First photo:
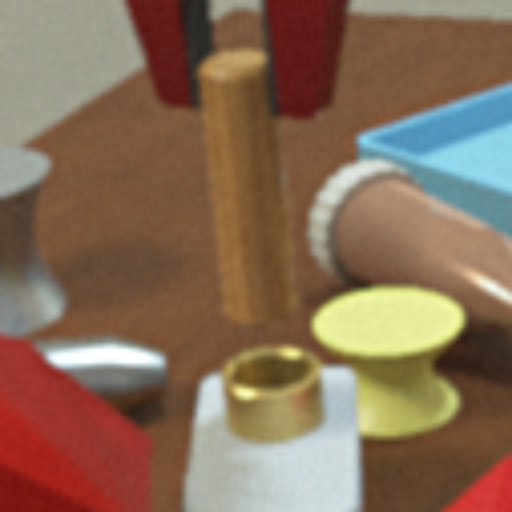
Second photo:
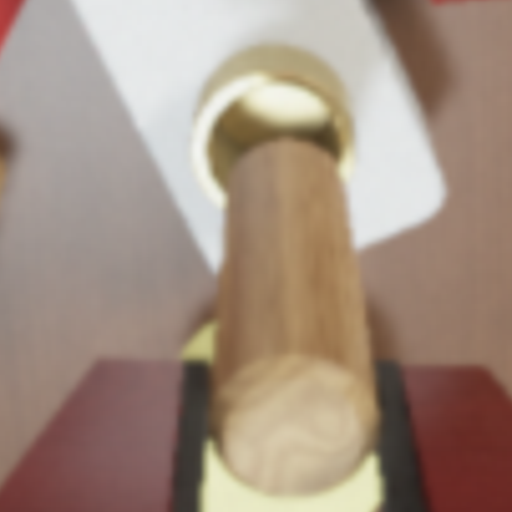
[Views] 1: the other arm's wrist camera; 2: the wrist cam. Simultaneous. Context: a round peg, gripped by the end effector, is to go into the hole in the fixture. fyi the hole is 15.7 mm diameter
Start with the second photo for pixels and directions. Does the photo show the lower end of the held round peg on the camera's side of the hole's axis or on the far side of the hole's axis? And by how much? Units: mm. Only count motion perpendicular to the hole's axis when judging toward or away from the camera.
0 mm
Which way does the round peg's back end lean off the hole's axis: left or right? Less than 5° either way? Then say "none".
none
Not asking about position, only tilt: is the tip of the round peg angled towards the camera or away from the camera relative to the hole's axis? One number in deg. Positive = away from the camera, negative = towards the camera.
1
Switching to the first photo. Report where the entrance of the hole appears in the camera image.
(271, 370)
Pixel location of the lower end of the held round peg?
(261, 314)
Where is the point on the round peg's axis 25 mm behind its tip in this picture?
(249, 192)
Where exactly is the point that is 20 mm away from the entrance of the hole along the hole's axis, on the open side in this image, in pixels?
(262, 275)
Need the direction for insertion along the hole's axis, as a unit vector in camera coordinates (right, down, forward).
[0.05, 0.88, 0.47]
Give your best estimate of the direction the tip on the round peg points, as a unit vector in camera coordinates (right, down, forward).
[0.05, 0.88, 0.48]
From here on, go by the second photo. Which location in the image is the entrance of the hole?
(274, 151)
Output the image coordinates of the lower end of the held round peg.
(286, 193)
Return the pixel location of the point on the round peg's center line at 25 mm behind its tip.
(289, 295)
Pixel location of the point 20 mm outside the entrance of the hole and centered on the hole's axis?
(275, 222)
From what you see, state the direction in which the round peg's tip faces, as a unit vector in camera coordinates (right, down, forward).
[-0.01, -0.32, 0.95]
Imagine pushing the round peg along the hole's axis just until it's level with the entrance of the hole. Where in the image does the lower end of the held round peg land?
(284, 154)
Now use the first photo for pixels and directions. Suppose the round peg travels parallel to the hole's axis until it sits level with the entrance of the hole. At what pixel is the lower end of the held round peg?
(266, 368)
